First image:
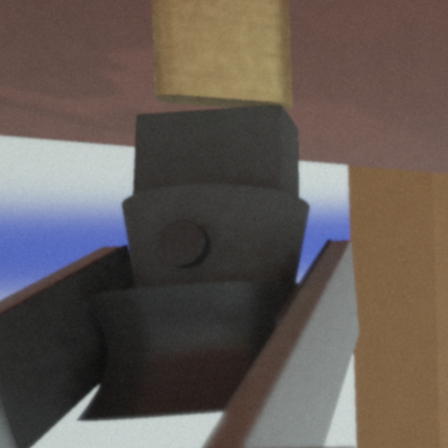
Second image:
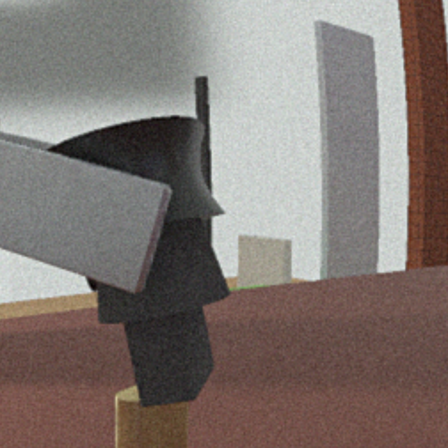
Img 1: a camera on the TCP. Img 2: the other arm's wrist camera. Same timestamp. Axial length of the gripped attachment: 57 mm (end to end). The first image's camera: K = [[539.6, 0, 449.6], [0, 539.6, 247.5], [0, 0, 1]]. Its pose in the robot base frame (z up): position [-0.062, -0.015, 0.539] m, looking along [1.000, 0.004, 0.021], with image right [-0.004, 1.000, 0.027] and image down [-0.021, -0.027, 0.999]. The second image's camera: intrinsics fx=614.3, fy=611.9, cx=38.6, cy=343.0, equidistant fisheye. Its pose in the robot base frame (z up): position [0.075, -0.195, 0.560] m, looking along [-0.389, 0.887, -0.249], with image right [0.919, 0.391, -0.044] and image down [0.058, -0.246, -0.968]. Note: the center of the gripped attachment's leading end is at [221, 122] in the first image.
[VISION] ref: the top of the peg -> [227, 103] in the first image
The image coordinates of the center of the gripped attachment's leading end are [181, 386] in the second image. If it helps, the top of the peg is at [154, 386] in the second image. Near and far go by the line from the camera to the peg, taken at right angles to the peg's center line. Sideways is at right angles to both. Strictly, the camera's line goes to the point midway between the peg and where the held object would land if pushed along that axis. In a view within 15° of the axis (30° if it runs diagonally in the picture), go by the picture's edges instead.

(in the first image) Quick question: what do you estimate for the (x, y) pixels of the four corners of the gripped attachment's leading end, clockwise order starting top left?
[134, 113], [282, 103], [299, 129], [166, 138]
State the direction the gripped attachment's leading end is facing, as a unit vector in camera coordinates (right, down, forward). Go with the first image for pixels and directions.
[-0.07, -0.98, 0.20]
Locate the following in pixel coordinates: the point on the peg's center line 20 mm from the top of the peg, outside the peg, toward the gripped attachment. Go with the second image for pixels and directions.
[154, 304]
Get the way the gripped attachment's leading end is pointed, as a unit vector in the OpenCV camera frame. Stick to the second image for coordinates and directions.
[0.23, 0.97, 0.12]
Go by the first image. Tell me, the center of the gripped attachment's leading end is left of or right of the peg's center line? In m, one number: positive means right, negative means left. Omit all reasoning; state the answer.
-0.0012
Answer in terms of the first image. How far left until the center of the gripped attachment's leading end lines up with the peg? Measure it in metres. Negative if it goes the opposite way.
-0.0012
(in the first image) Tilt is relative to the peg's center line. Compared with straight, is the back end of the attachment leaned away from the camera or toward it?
Toward the camera
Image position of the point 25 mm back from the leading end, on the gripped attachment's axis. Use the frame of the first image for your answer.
[219, 238]
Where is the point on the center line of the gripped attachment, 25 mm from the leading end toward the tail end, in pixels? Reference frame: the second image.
[159, 280]
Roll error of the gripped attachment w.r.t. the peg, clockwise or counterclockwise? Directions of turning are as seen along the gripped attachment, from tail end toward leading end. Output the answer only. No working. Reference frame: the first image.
counterclockwise
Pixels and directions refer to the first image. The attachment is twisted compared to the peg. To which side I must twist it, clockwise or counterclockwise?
Clockwise
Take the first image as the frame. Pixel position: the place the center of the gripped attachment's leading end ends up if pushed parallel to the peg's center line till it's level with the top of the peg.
[221, 112]
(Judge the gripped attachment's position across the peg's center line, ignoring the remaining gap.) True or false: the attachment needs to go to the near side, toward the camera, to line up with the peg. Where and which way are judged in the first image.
True
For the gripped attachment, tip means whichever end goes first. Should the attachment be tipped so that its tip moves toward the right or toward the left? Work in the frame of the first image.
Its tip should move toward the left.
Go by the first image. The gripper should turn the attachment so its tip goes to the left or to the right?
So the tip goes to the left.
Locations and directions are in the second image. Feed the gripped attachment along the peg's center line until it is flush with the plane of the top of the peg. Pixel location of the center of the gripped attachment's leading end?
[180, 394]
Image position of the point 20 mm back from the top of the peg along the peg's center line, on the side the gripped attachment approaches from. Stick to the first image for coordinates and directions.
[230, 205]
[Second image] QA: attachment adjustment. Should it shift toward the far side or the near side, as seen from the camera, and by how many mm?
Far side, 5.6 mm
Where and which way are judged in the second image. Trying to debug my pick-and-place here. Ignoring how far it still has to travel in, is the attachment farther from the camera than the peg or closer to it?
Closer
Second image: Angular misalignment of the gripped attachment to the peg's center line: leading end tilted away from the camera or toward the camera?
toward
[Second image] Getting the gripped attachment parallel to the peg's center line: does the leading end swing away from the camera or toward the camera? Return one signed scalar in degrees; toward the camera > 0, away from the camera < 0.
-5
